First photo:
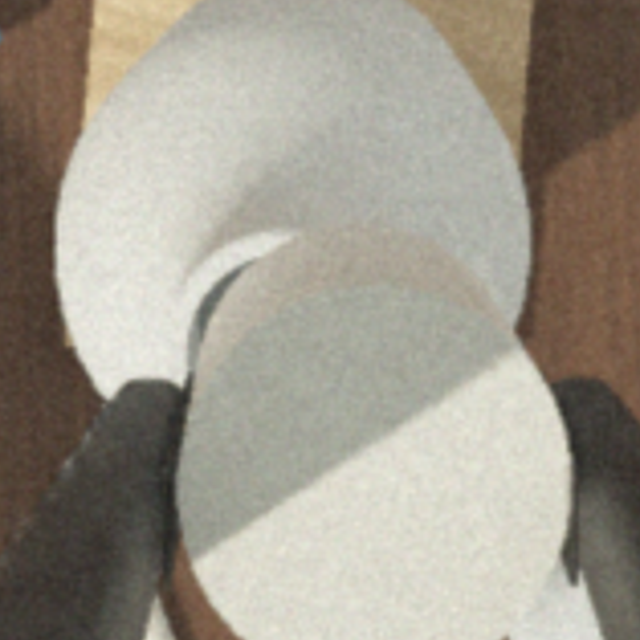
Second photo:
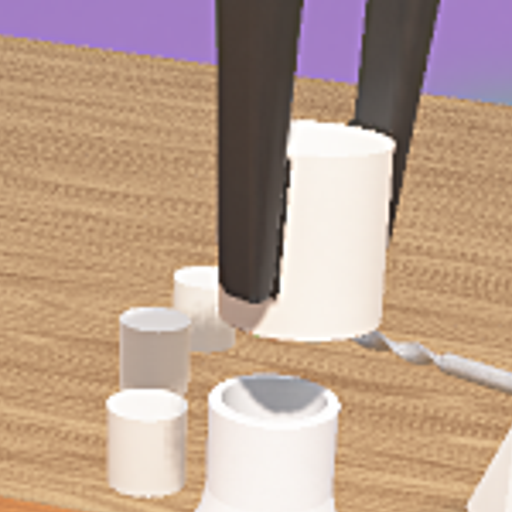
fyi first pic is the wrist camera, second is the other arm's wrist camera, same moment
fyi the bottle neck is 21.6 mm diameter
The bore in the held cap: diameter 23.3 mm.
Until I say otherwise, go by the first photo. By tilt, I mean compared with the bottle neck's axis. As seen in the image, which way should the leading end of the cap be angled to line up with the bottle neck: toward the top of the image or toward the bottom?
top
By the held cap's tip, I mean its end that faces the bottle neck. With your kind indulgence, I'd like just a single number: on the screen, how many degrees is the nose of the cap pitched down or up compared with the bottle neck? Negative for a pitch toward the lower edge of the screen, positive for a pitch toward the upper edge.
-2°
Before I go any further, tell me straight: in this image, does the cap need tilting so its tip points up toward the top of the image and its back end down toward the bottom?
Yes
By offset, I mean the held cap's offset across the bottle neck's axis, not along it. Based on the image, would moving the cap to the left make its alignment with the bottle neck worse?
No
